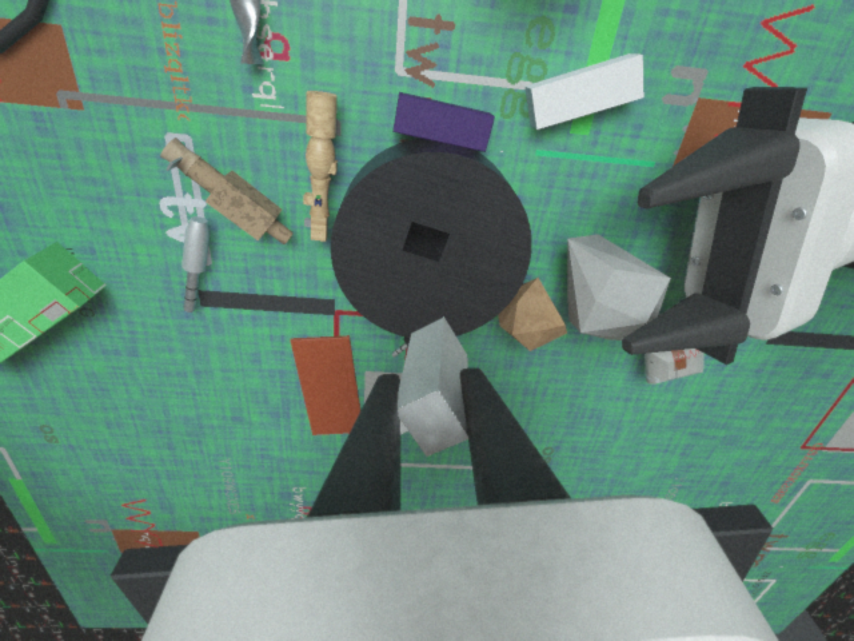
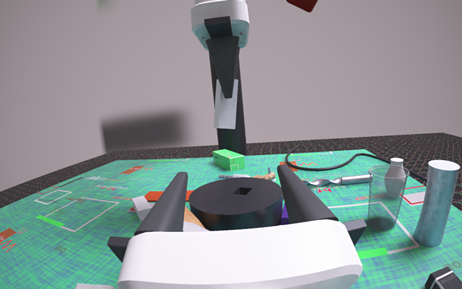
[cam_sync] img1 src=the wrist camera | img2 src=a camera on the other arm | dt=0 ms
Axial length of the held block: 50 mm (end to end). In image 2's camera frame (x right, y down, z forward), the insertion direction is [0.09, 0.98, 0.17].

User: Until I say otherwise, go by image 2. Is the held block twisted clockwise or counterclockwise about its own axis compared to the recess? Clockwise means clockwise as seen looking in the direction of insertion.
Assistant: Clockwise

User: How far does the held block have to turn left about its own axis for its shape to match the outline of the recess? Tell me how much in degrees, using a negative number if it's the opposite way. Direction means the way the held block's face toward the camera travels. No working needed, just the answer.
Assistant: -40

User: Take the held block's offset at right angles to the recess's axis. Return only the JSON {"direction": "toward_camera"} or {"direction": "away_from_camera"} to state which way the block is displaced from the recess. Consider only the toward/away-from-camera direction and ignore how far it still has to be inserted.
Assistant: {"direction": "toward_camera"}

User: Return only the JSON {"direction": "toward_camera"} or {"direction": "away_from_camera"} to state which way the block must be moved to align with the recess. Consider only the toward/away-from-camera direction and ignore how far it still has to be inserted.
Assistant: {"direction": "away_from_camera"}

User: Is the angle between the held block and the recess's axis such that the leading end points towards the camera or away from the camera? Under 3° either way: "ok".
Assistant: Towards

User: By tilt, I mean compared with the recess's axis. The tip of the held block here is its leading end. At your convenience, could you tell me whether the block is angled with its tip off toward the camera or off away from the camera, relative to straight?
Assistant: Toward

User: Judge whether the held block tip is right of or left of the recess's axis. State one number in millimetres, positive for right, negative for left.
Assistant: -13

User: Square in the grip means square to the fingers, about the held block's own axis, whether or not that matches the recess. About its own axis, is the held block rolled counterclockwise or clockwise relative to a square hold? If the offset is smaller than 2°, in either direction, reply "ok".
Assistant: Counterclockwise

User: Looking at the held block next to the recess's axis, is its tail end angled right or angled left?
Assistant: Right
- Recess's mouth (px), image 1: (425, 242)
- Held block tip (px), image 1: (439, 344)
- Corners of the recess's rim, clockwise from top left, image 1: (411, 221), (450, 233), (438, 261), (402, 250)
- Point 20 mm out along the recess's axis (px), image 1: (427, 258)
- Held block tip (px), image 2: (224, 128)
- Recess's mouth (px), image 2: (242, 191)
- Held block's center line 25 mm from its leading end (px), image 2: (225, 103)
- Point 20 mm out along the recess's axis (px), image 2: (241, 173)
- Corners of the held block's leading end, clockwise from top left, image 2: (213, 127), (229, 128), (235, 129), (218, 128)
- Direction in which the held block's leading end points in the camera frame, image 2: [-0.06, 0.99, 0.08]
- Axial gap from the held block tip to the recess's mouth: 70 mm
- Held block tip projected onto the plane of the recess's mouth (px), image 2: (230, 192)
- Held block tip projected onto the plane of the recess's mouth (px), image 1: (431, 266)

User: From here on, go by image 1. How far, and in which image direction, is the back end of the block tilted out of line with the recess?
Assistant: 5° to the left

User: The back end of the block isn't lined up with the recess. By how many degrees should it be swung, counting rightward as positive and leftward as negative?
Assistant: +5°

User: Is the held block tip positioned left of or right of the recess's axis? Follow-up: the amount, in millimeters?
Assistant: Right, 2 mm

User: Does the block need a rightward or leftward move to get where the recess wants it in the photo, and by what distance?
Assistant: Leftward, 2 mm
